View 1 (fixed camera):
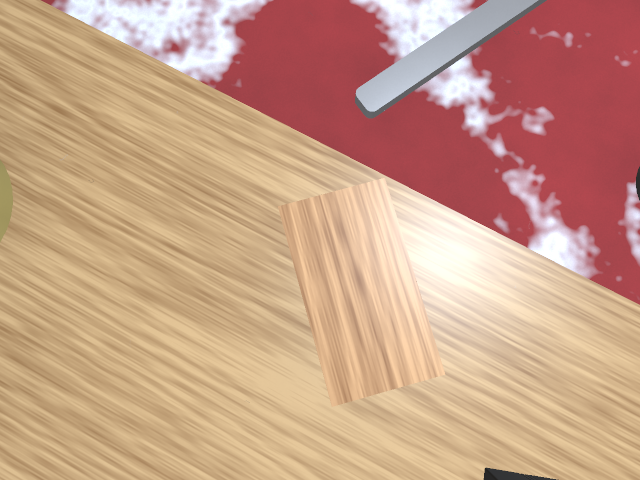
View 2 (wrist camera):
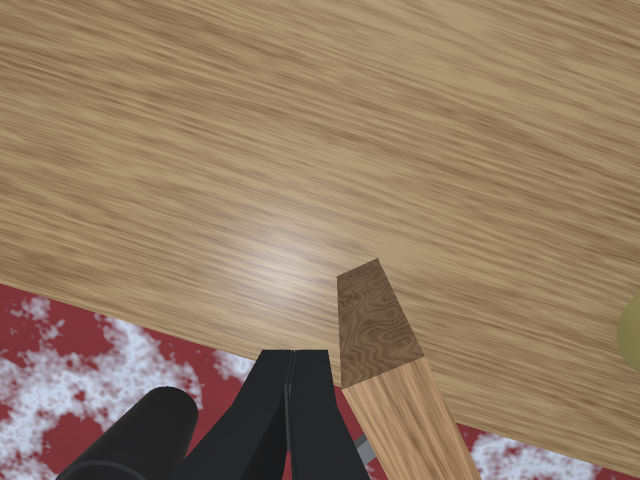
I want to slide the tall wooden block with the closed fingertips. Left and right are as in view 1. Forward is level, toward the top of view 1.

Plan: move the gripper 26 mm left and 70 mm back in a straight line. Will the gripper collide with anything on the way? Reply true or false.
false
